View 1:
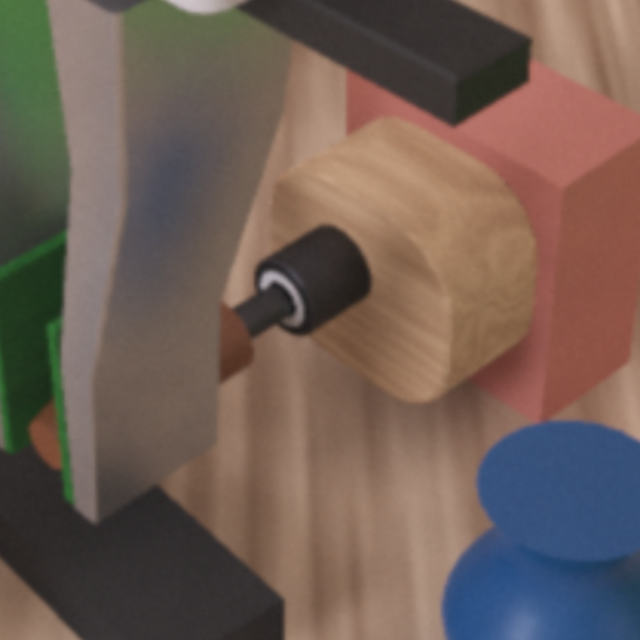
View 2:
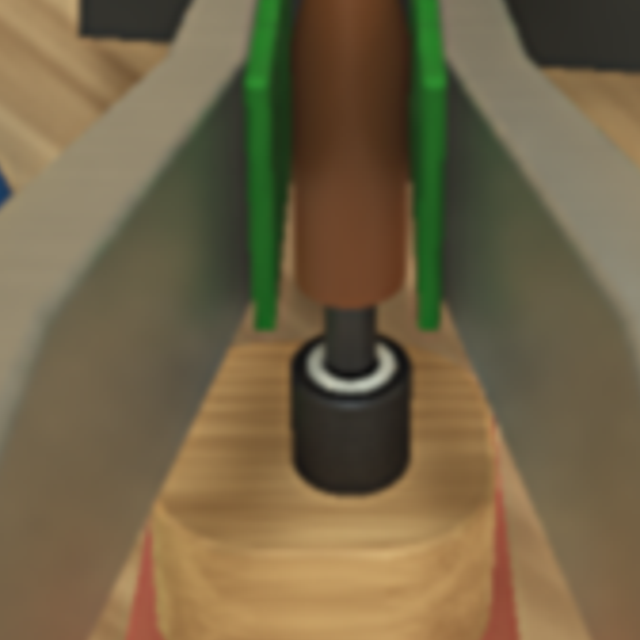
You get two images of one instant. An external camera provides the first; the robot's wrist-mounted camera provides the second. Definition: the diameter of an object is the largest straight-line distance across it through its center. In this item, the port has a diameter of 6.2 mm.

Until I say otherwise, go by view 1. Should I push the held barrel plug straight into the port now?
Yes. It's lined up and straight, so slide it straight in.
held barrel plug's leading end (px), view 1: [282, 299]
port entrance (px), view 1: [282, 299]
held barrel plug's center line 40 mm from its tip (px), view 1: [70, 430]
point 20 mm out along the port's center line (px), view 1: [180, 362]
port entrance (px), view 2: [351, 363]
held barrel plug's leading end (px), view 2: [350, 363]
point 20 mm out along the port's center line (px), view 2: [350, 198]
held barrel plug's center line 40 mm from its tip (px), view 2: [350, 13]
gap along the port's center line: 0.2 mm
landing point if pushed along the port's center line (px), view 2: [350, 364]
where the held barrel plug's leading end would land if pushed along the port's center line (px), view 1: [282, 298]
